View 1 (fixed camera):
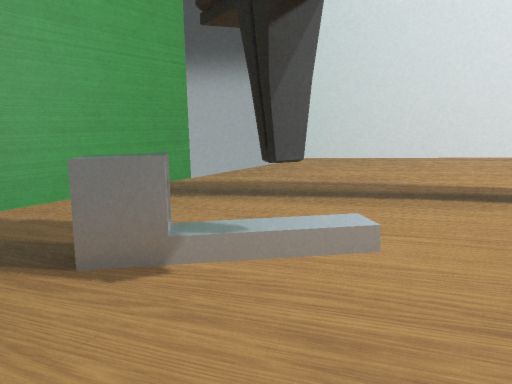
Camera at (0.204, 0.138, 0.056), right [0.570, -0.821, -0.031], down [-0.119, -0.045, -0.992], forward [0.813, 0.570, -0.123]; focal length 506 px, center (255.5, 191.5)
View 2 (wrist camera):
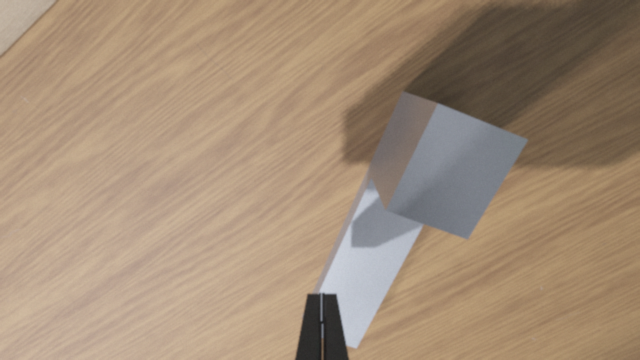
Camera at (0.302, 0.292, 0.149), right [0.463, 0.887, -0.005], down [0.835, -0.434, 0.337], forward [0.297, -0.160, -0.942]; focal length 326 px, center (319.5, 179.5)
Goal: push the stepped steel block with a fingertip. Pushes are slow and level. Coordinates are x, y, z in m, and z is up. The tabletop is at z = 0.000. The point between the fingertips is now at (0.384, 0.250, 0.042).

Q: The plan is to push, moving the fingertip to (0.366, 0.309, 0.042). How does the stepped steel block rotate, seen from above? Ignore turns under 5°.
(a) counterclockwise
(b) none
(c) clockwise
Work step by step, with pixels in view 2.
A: The push goes from (321, 305) to (447, 208).
In view 2, it goes mostly right.
The center of mass is at (400, 205). Projected to the push's height, it's at (416, 234).
The push's line passes through the center of mass.
Pushing right, through the center of mass, slides it with almost no turn.
Answer: b

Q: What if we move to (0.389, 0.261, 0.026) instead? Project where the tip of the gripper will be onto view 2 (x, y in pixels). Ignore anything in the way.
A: (349, 278)

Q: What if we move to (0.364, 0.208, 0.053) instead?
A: (199, 329)

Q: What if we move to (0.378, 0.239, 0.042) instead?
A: (290, 304)
